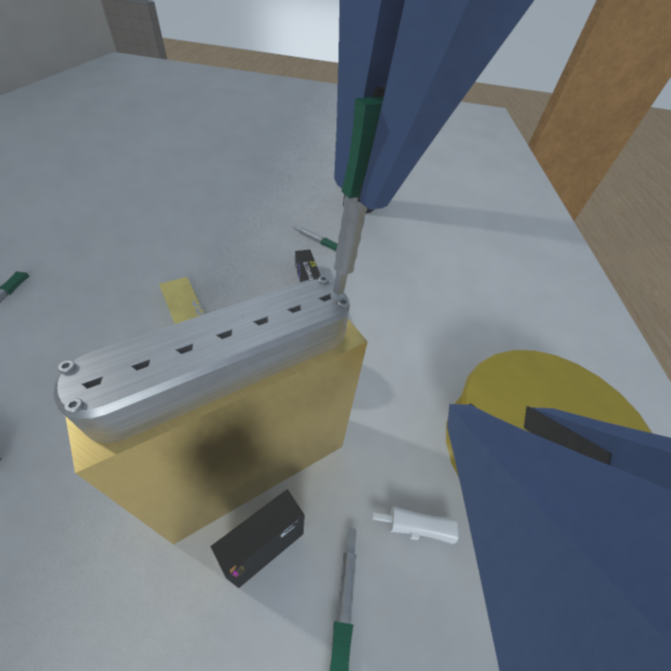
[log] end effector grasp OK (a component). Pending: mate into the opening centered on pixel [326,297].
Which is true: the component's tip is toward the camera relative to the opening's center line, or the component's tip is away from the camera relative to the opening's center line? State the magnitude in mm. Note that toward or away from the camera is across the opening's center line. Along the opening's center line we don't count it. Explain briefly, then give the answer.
Bottom at (339, 293), opening at (326, 297)
Gap along the axis ≈ 1.7 mm
Pushed straight in, it lands at (338, 296)
Its miss has a component of 2.6 px away from the camera
Scale that way ≈ 1.62 px/mm
Offset = 2.6 / 1.62 = 1.6 mm
=> away, 1.6 mm

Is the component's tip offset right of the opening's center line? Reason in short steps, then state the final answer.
Bottom at (339, 293), opening at (326, 297)
Gap along the axis ≈ 1.7 mm
Pushed straight in, it lands at (338, 296)
Its miss has a component of 12.4 px right
Scale that way ≈ 2.37 px/mm
Offset = 12.4 / 2.37 = 5.2 mm
=> yes
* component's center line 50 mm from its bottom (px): (361, 175)
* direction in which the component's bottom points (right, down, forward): [-0.13, 0.64, 0.76]
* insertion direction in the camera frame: [-0.09, 0.65, 0.76]
